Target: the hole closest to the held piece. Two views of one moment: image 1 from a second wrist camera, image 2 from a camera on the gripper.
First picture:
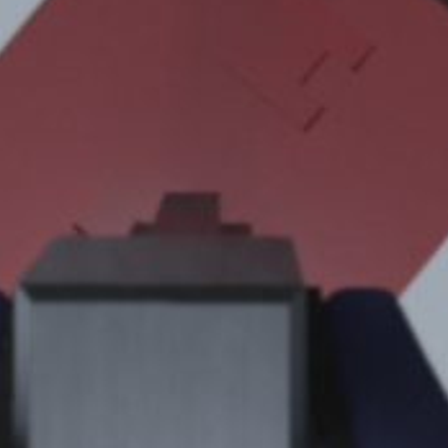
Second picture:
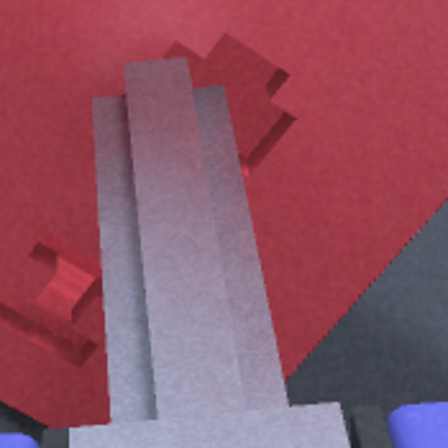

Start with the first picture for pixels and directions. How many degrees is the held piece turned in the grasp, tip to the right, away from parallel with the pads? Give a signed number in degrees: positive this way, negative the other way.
2
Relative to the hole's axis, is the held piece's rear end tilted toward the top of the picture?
yes
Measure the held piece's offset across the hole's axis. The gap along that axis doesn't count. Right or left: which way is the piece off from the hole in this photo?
It's off to the right.
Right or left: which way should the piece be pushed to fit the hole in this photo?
It should be pushed to the left.
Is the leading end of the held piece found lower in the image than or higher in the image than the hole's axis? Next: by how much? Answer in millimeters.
0.6 mm lower
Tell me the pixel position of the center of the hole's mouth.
[145, 241]
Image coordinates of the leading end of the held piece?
[192, 249]
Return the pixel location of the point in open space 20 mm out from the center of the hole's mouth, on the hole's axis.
[142, 276]
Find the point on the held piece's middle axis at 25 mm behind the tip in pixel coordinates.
[186, 287]
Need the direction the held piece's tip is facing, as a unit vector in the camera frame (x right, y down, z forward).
[0.04, 0.08, 1.00]
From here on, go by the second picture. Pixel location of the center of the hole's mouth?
[213, 110]
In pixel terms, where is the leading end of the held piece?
[159, 118]
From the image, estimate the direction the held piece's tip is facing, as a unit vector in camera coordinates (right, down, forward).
[-0.06, -0.57, 0.82]
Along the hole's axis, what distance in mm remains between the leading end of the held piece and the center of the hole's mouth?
1.9 mm
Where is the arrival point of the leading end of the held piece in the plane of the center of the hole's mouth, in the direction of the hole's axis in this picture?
[159, 109]
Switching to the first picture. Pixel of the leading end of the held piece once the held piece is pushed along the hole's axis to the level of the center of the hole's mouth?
[192, 247]
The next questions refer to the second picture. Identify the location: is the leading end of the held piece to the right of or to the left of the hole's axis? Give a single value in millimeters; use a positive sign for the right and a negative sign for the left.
-5.0
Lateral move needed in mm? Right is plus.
5.0 mm
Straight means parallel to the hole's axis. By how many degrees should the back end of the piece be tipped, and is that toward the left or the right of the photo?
2°, toward the left.
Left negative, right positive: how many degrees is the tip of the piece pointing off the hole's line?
-2°
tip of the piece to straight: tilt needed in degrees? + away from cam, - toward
+2°
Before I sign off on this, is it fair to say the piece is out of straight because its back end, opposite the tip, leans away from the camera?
Yes
